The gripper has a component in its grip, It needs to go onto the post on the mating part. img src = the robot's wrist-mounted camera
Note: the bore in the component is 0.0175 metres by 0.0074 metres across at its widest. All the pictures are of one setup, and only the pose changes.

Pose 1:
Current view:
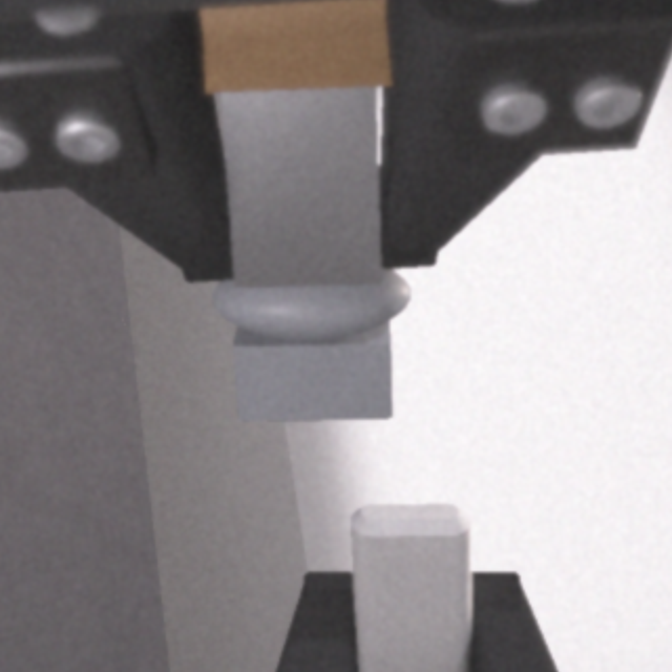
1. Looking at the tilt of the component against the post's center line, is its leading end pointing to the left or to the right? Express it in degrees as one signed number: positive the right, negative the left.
-1
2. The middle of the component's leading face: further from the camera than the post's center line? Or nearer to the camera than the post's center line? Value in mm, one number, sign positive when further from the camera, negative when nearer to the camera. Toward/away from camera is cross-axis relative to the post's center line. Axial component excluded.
10
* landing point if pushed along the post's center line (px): (321, 468)

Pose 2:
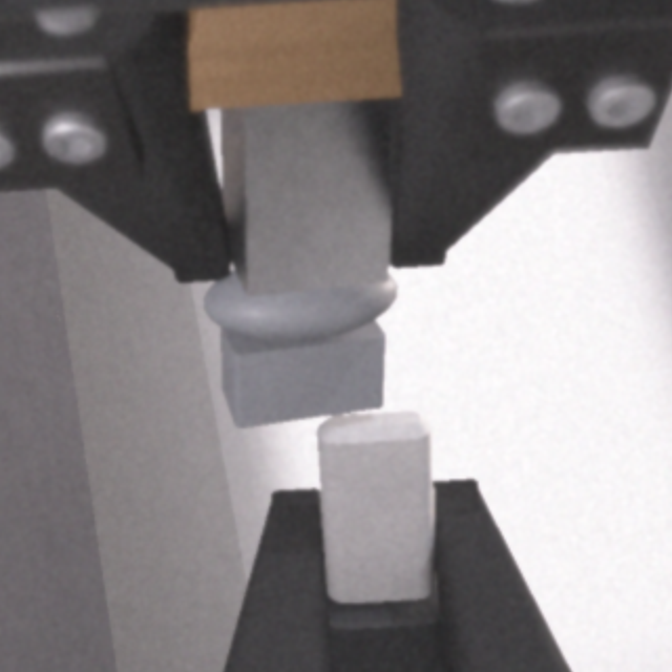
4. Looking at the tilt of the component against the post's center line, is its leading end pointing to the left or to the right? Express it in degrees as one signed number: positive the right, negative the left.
-4
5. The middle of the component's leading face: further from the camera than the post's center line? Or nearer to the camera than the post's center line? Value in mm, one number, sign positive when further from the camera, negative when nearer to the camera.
2
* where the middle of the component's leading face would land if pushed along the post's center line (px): (302, 412)

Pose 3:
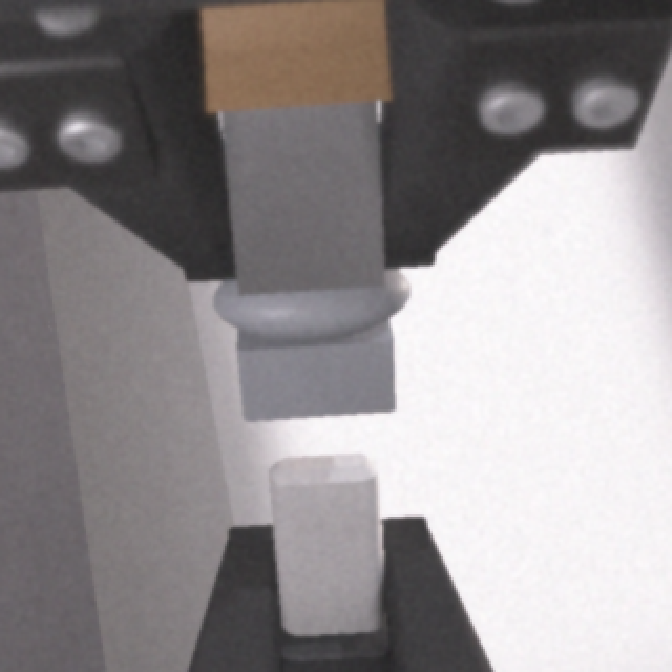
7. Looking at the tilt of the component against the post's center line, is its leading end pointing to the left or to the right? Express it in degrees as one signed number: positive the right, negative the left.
0
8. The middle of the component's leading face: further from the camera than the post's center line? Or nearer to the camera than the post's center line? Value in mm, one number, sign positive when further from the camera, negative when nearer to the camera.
0
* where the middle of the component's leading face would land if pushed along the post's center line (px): (323, 461)

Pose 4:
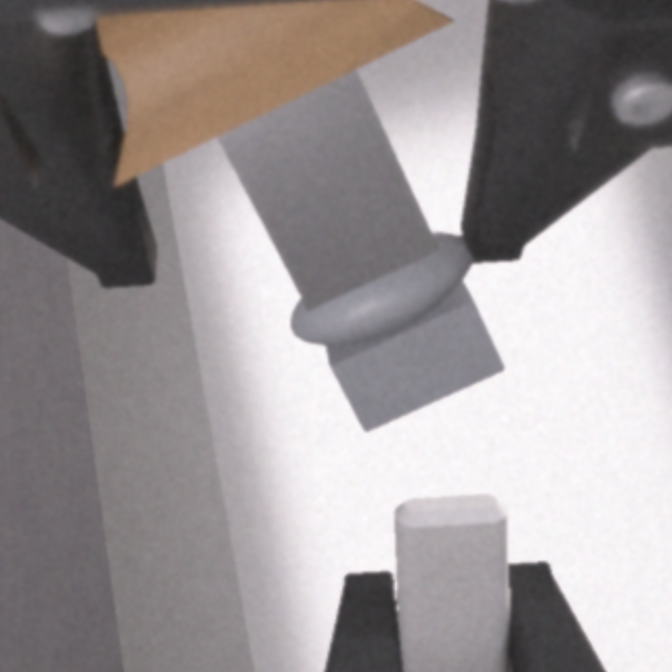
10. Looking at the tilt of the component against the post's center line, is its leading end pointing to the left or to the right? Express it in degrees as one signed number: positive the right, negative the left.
22
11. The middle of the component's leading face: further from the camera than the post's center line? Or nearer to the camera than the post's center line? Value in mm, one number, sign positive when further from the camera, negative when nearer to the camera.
3
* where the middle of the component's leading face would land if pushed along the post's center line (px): (431, 487)

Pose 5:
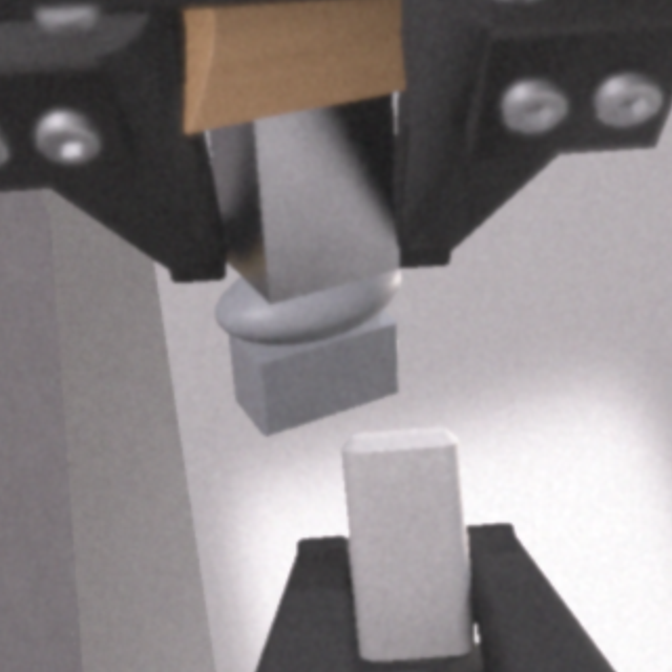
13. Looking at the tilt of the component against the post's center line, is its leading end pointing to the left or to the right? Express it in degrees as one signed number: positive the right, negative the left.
-2
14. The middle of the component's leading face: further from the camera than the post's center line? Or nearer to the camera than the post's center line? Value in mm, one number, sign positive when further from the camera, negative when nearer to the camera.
3
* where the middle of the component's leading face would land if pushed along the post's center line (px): (320, 433)

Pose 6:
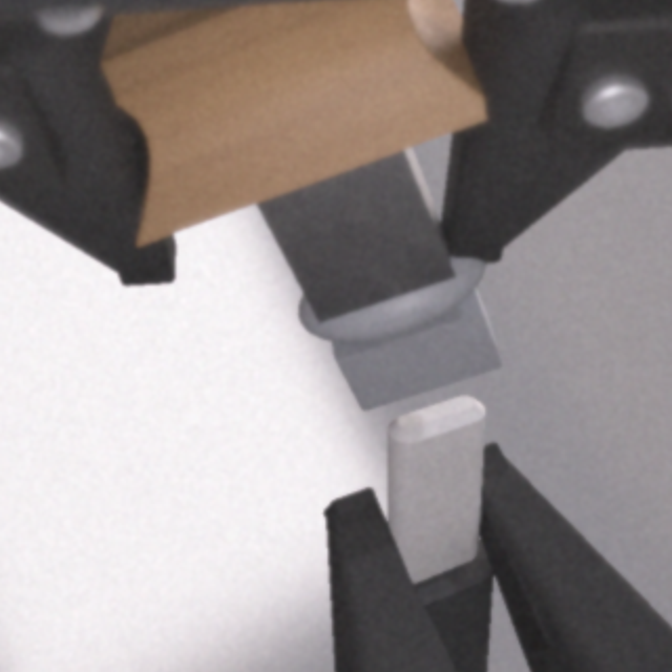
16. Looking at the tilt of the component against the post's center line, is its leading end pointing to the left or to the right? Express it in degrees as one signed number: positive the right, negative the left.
18
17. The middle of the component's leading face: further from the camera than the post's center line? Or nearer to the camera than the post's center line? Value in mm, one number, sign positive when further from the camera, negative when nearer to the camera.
-1
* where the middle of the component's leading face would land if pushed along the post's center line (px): (424, 415)

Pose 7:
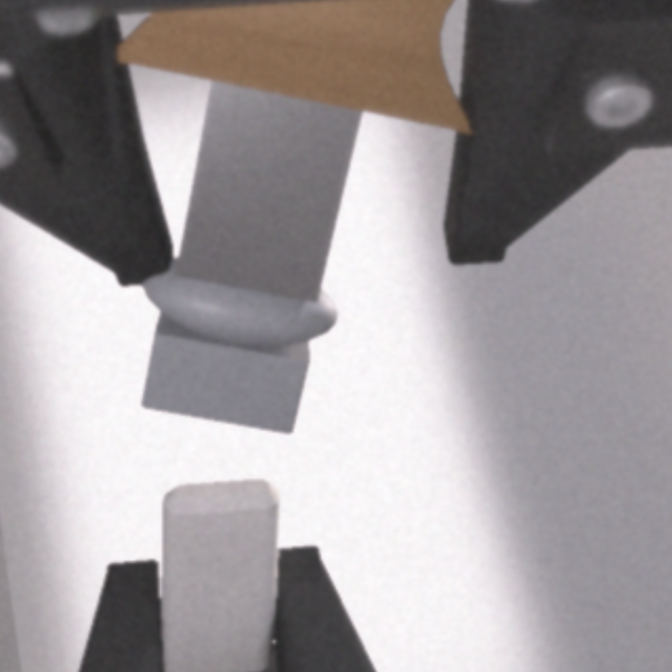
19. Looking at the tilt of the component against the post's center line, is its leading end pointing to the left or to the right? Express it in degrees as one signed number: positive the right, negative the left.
-9
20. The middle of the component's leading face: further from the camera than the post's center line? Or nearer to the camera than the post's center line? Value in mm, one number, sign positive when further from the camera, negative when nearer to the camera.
8
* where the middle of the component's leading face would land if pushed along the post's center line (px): (217, 453)

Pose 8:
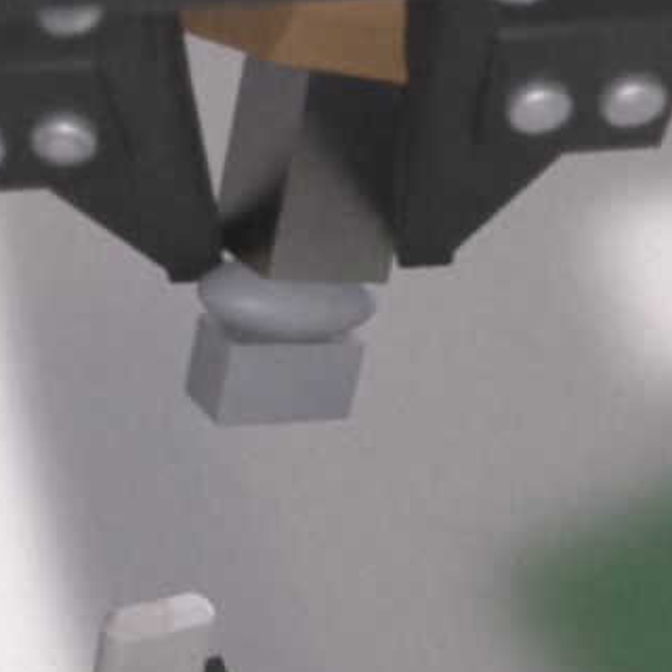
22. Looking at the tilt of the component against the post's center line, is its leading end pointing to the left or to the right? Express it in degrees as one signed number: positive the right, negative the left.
-1
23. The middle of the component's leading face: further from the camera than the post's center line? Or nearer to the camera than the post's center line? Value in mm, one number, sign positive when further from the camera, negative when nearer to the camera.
9
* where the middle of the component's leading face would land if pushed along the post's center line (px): (233, 579)
